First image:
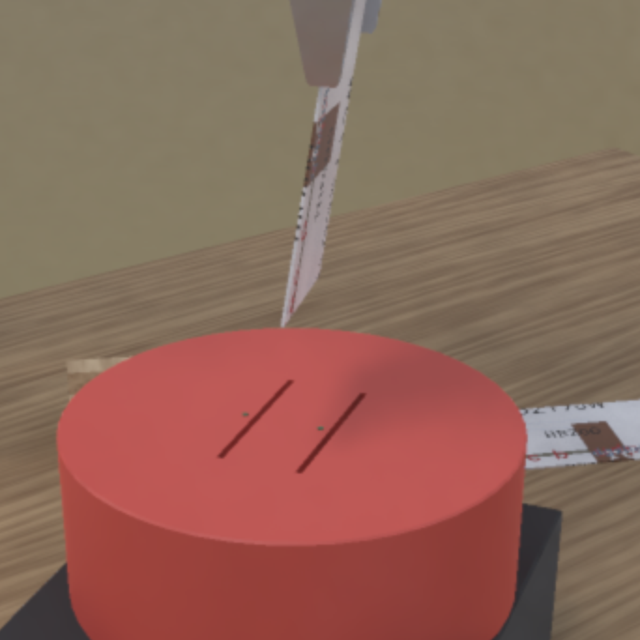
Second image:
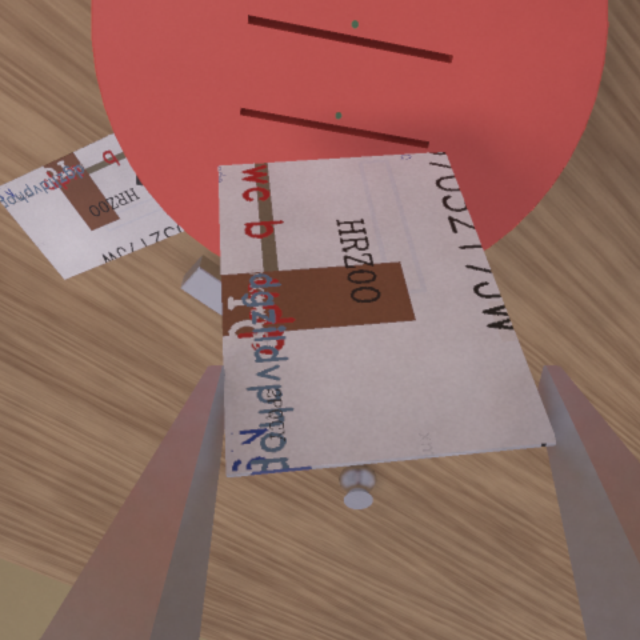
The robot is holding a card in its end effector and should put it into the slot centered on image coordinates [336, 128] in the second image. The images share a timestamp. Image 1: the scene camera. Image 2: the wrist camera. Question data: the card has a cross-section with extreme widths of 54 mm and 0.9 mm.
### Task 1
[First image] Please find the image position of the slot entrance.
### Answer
(332, 431)
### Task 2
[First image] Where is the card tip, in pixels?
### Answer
(301, 300)
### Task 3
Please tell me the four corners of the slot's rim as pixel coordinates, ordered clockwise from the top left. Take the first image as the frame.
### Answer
(360, 392), (367, 393), (302, 473), (295, 472)
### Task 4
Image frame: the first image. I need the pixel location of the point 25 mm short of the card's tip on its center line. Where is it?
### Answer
(315, 215)
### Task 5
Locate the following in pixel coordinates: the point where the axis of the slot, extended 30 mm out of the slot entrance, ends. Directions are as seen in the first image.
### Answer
(333, 338)
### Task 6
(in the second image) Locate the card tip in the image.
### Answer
(333, 159)
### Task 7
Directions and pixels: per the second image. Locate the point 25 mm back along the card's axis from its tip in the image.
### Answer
(346, 225)
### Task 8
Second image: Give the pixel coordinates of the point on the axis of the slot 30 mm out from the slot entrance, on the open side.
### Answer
(335, 176)
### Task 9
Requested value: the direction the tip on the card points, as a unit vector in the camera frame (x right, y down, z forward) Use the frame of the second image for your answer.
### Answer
[-0.12, -0.78, 0.62]
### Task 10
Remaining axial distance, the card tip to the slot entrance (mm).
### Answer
41.1 mm
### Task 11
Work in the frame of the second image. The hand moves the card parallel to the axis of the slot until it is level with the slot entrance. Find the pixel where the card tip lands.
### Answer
(334, 94)
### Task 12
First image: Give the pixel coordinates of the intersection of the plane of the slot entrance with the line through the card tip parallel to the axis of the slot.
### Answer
(300, 429)
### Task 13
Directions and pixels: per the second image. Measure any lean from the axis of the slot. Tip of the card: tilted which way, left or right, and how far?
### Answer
7° to the left
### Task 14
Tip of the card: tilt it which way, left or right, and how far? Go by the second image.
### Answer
7° to the right
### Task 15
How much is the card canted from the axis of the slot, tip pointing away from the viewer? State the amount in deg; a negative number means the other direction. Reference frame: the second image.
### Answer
-8
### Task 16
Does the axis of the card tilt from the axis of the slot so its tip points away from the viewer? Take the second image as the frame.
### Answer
No
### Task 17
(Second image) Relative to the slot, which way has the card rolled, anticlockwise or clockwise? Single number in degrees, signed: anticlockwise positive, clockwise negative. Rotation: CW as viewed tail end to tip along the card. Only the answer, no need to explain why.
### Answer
10
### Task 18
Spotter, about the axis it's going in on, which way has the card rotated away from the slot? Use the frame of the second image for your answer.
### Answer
Counterclockwise
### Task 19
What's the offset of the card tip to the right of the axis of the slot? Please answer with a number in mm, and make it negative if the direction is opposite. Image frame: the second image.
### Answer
-0.7
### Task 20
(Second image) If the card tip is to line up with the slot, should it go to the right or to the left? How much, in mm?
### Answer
0.7 mm right
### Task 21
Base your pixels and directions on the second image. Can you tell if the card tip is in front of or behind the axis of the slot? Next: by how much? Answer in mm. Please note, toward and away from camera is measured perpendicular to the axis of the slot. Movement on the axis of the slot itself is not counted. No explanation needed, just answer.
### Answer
9.5 mm in front
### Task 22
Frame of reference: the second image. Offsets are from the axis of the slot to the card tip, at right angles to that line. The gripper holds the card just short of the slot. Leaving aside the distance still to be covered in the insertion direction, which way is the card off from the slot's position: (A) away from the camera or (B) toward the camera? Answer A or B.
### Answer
B
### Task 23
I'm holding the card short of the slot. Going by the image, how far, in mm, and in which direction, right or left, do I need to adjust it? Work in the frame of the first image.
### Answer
9.4 mm, right
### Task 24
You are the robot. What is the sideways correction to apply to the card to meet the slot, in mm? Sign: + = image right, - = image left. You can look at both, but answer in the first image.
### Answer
+9.4 mm
